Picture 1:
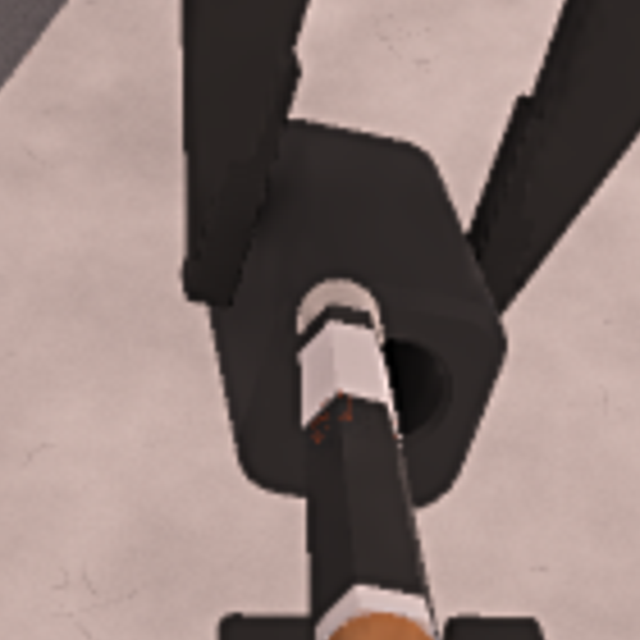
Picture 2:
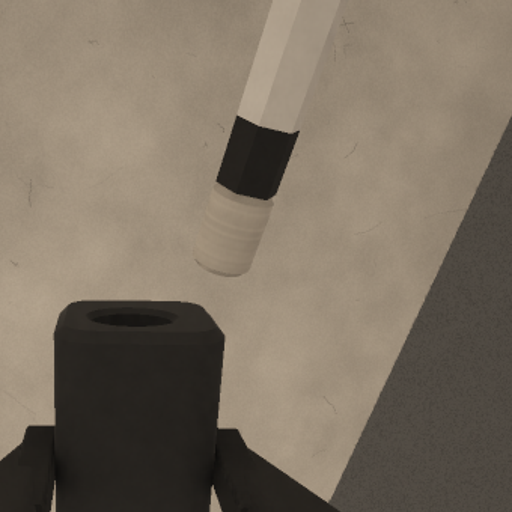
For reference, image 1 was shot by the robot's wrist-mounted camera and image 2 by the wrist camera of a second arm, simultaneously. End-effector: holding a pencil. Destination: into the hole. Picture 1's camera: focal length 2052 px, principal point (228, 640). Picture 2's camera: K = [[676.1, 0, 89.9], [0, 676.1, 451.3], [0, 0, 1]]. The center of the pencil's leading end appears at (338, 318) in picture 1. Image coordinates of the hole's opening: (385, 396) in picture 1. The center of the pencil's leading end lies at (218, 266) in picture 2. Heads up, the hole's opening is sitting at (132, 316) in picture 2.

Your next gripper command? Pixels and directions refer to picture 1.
Swing the pencil's tail end 19° farther from the camera, pivoting on its leading end. Move the pencil 2.6 mm right and 19.0 mm farther from the camera. Then push it straight in.
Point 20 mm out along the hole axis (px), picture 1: (414, 490)
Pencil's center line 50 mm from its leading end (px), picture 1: (352, 440)
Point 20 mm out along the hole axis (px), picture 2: (136, 196)
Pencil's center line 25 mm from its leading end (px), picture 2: (281, 86)
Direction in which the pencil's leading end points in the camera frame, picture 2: [-0.21, 0.77, 0.61]
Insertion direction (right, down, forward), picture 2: [-0.01, 0.92, 0.39]
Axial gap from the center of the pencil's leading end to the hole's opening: 10.7 mm
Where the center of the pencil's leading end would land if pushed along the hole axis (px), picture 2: (213, 336)
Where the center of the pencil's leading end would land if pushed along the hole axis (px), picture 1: (324, 271)
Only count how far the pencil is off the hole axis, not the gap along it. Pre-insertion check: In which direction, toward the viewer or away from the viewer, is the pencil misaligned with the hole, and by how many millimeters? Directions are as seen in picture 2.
Toward the viewer, 13.5 mm
